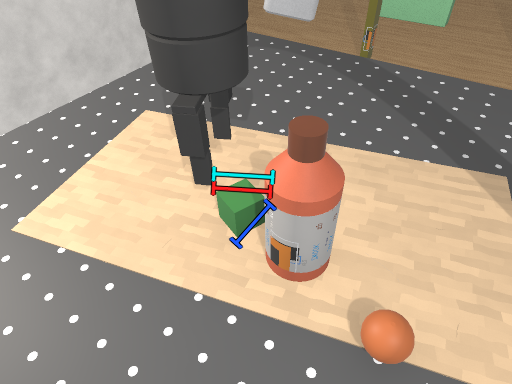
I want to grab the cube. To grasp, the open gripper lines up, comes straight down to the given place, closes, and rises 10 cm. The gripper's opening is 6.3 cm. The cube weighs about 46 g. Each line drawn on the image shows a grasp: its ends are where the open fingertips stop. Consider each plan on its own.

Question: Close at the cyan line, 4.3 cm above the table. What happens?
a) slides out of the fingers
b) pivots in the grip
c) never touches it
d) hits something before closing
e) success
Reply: c

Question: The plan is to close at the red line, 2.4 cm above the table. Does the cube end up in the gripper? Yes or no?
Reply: No
